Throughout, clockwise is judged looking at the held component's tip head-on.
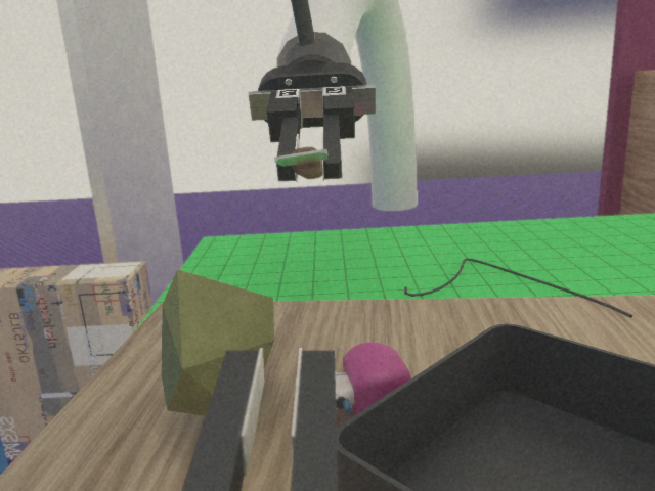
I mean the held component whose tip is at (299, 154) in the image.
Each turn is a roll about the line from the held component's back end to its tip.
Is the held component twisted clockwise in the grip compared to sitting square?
no
